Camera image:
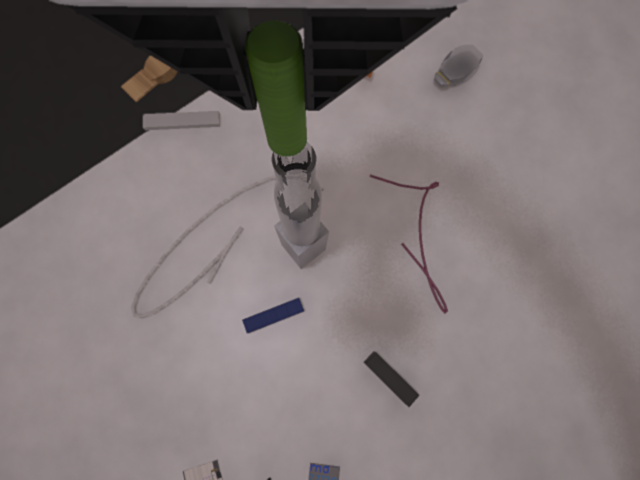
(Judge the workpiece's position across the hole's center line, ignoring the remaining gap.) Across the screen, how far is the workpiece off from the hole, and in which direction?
1.8 mm to the left
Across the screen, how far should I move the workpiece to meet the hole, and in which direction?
1.8 mm to the right
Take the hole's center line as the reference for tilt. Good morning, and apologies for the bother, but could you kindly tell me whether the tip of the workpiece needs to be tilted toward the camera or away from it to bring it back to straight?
Away
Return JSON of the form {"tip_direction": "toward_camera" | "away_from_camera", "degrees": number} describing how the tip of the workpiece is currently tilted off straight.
{"tip_direction": "toward_camera", "degrees": 3.7}
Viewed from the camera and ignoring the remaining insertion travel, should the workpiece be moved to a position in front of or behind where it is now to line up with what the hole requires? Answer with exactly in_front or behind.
behind
